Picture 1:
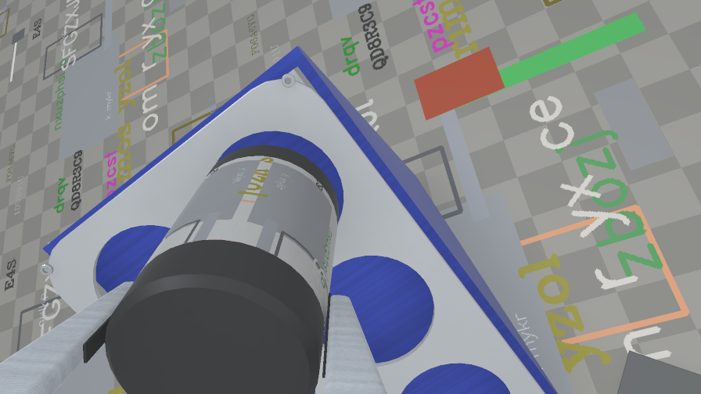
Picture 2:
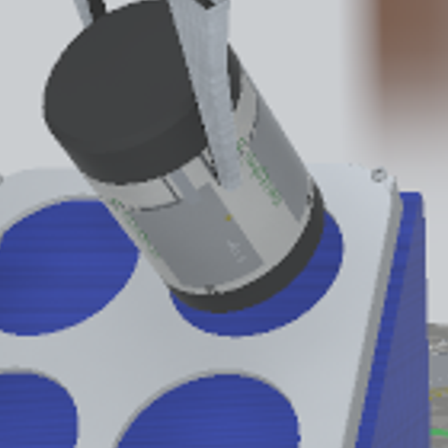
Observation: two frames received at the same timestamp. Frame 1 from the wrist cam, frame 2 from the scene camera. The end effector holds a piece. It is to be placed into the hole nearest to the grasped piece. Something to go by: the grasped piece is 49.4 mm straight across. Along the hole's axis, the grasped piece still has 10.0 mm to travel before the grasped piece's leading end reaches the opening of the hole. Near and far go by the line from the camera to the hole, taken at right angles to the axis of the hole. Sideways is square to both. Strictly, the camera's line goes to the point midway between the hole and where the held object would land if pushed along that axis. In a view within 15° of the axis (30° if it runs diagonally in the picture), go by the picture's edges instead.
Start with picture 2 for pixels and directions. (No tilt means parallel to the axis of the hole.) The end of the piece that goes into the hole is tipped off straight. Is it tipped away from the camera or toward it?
away
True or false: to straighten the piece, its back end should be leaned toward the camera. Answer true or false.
false
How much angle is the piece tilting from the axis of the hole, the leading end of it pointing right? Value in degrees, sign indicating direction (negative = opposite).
9
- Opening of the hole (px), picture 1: (276, 197)
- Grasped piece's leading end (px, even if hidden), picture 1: (270, 207)
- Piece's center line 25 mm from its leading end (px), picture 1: (256, 244)
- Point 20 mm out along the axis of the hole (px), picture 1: (267, 216)
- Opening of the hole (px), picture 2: (255, 261)
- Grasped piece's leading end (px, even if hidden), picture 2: (245, 238)
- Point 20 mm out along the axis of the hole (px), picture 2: (238, 215)
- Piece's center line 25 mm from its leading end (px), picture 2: (210, 187)
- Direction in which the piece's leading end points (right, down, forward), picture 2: [0.31, 0.71, 0.64]
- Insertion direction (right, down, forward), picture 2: [0.18, 0.79, 0.59]
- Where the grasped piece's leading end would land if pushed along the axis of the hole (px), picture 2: (253, 261)
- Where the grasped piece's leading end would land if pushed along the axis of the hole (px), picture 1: (274, 198)
